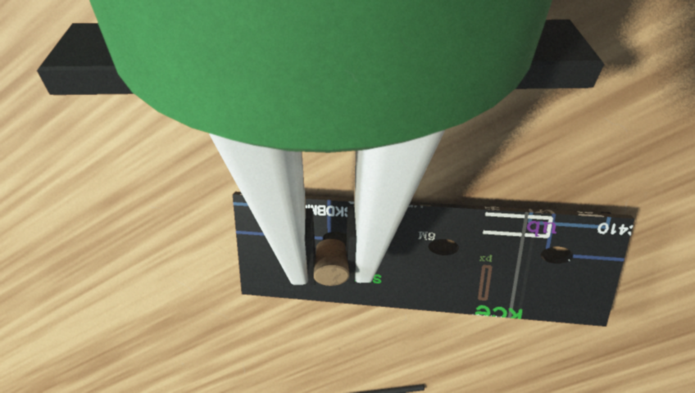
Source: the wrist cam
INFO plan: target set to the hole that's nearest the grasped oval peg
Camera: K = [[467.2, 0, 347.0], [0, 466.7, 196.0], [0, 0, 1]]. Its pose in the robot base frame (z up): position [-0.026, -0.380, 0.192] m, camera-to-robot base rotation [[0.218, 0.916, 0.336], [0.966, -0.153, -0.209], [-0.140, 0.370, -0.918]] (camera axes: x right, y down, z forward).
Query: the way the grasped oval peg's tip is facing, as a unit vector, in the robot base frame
[0.18, -0.22, -0.96]
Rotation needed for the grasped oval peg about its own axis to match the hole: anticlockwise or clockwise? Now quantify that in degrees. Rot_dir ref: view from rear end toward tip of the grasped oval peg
Clockwise, 2°
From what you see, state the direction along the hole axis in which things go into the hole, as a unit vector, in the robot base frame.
[0.00, 0.00, -1.00]
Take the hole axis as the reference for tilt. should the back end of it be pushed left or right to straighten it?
left
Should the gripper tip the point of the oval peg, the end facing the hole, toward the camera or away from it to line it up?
Toward the camera
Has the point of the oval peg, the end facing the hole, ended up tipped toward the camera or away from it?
Away from it
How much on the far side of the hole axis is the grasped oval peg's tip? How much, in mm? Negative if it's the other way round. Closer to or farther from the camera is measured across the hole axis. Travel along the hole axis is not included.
0.0
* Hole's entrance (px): [336, 239]
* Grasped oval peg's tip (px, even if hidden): [330, 246]
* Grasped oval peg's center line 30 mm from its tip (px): [331, 275]
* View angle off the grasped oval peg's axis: 15°
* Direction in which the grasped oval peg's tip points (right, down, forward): [-0.04, -0.15, 0.99]
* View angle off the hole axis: 29°
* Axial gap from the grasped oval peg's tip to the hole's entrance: 6.3 mm
